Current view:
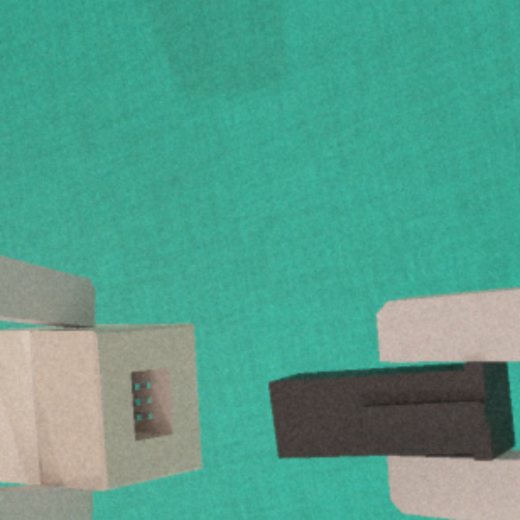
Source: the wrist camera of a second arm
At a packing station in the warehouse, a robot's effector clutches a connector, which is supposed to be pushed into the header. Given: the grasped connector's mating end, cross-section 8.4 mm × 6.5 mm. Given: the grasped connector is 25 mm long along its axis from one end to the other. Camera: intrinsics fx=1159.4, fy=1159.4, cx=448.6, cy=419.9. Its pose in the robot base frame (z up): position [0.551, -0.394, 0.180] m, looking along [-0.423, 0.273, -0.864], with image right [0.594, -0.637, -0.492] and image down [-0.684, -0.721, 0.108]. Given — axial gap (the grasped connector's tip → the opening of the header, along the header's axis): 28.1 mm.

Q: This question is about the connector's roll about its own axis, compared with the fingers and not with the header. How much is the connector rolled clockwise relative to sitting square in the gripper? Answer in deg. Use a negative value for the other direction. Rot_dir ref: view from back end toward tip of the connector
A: 0
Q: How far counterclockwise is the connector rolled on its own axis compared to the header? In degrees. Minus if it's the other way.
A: 4
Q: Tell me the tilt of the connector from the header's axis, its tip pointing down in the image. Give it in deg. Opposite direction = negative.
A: 4
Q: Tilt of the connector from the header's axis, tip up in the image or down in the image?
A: Down
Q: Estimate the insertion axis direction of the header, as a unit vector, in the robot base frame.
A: [-0.70, 0.71, -0.01]
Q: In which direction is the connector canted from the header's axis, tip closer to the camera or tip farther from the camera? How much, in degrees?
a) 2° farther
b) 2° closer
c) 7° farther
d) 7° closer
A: d
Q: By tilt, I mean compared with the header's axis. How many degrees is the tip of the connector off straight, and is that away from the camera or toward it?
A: 7°, toward the camera
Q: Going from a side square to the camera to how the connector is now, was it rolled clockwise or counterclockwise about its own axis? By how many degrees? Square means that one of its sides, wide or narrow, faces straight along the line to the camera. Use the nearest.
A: Counterclockwise, 9°
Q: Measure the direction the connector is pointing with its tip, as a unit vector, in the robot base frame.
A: [-0.74, 0.66, 0.11]
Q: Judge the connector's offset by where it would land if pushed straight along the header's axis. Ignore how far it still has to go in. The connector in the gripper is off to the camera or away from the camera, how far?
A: To the camera, 7.9 mm.
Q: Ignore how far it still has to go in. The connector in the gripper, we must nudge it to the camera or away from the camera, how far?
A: Away from the camera, 7.9 mm.
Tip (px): (286, 415)
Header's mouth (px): (152, 403)
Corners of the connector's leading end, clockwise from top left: (266, 382), (296, 373), (306, 446), (276, 458)
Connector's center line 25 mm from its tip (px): (497, 405)
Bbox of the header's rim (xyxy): [130, 367, 173, 441]
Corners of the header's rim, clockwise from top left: (130, 372), (169, 367), (173, 434), (135, 441)
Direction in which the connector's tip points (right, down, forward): [-0.92, 0.04, 0.40]
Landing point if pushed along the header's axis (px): (105, 407)
